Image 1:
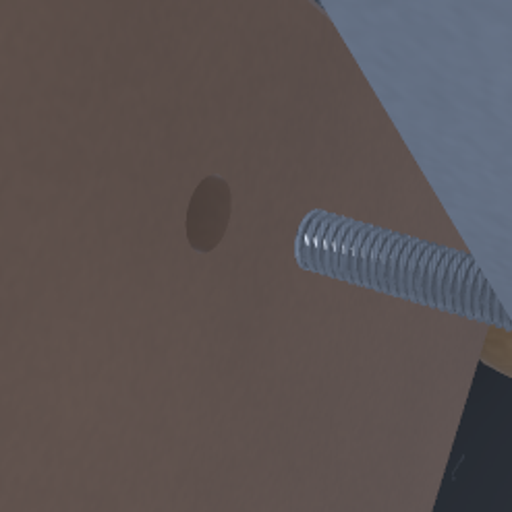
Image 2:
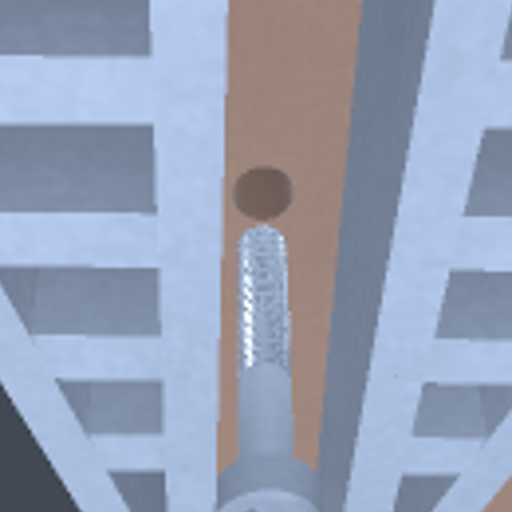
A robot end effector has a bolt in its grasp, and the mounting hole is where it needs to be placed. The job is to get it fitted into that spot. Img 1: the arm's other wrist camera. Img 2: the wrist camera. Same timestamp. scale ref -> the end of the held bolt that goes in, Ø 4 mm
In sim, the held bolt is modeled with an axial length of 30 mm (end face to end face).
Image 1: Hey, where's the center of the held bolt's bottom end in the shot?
(309, 238)
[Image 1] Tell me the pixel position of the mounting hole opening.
(209, 214)
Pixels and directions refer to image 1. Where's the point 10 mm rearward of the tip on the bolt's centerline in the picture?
(453, 281)
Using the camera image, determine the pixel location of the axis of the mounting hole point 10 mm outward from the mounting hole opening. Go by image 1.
(347, 255)
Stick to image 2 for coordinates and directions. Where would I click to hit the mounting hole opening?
(263, 193)
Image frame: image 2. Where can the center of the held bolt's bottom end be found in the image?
(261, 245)
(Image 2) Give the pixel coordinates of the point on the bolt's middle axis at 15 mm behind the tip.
(264, 377)
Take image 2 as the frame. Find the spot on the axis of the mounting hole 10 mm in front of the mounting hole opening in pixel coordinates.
(264, 273)
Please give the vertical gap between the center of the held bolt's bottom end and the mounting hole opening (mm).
7.6
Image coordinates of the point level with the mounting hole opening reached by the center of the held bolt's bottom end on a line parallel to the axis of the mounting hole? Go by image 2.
(260, 185)
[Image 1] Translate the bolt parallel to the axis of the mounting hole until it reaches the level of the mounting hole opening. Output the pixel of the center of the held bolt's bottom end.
(204, 207)
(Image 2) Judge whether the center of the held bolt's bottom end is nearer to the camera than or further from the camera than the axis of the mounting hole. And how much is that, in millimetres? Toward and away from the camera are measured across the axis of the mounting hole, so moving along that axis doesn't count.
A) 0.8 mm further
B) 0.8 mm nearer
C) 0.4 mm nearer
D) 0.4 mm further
B
